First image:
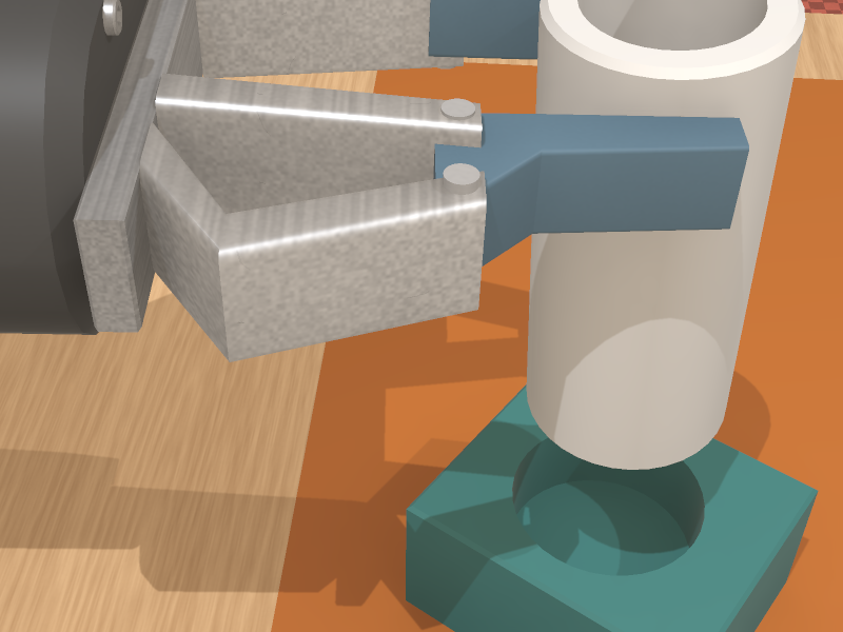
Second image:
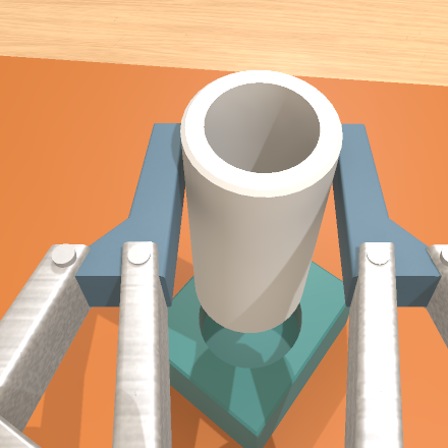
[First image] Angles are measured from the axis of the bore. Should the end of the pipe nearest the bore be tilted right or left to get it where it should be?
left
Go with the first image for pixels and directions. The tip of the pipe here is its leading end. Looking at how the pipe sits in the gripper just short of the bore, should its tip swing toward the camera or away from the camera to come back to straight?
Its tip should swing 2° toward the camera.
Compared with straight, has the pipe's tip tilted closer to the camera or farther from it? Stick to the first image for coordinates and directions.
Farther from the camera.
